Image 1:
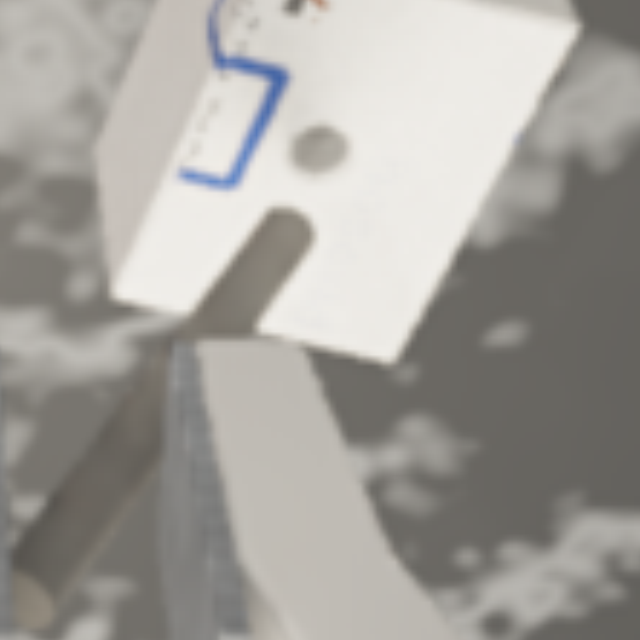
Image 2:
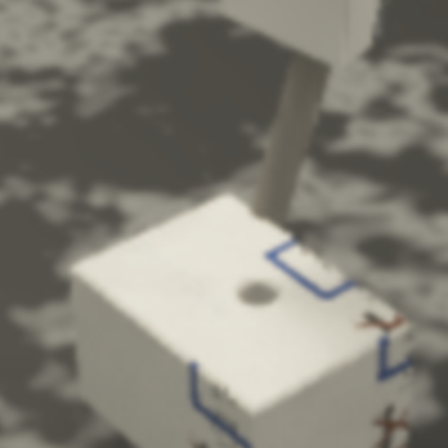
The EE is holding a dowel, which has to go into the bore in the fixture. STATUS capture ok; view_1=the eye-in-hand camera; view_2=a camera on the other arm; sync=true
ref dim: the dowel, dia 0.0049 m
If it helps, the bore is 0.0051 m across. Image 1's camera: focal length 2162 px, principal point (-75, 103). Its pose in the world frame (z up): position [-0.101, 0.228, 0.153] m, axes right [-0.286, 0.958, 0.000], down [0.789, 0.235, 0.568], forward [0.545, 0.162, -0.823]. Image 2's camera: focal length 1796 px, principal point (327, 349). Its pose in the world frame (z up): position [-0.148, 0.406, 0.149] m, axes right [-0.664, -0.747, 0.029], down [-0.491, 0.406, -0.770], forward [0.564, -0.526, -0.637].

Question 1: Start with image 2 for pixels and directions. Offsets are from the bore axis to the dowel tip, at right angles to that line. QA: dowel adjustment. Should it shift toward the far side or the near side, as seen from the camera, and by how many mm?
Near side, 3.8 mm
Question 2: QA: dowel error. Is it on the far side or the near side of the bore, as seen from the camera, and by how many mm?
Far side, 3.8 mm
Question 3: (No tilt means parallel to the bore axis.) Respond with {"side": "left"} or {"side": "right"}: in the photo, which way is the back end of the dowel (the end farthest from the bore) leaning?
{"side": "right"}
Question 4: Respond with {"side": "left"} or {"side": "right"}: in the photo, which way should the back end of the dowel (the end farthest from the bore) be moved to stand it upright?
{"side": "left"}
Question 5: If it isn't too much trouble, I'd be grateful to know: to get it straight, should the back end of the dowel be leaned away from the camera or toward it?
Toward
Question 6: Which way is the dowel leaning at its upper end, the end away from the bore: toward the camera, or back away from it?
Back away from it
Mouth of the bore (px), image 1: (320, 153)
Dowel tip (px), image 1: (289, 229)
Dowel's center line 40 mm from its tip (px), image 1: (55, 551)
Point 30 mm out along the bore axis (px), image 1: (384, 401)
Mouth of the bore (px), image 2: (257, 291)
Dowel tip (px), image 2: (266, 219)
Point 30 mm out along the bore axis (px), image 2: (258, 88)
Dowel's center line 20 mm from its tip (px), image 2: (311, 65)
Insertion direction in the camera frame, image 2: [-0.03, 0.77, 0.64]
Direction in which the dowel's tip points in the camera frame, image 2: [-0.29, 0.93, 0.21]
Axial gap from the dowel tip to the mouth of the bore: 8.6 mm
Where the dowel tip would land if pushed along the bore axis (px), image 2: (265, 273)
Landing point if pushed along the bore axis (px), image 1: (274, 165)
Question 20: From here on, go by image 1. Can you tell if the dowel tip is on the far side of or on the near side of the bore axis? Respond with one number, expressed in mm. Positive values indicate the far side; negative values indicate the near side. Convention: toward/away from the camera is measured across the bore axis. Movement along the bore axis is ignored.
+0.1
